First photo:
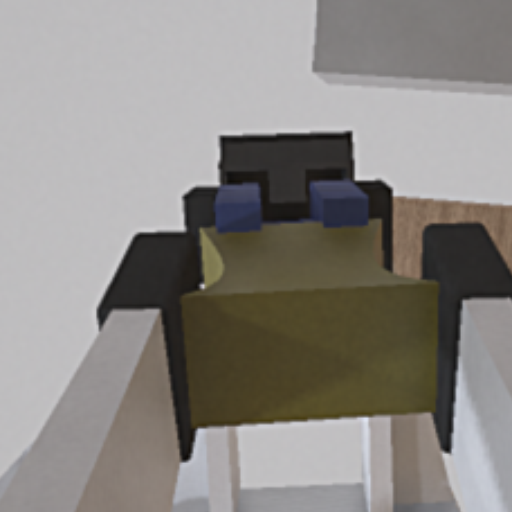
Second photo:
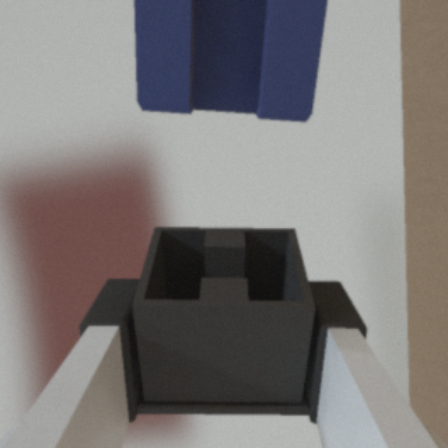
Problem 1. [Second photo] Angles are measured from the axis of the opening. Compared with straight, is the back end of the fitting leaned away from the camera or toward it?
Away from the camera
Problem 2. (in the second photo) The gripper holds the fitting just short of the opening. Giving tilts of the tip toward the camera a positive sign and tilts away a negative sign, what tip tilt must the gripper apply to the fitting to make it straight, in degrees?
-8°
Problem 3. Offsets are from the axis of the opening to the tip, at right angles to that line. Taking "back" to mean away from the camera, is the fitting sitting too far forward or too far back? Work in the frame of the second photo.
too far back
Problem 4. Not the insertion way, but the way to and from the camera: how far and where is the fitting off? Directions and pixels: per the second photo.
5 mm too far from the camera
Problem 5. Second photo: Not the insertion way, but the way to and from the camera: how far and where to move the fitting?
5 mm closer to the camera
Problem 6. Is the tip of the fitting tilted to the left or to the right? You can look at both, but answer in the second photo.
The tip is tilted to the left.
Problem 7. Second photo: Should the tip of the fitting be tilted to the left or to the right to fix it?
The tip should be tilted to the right.
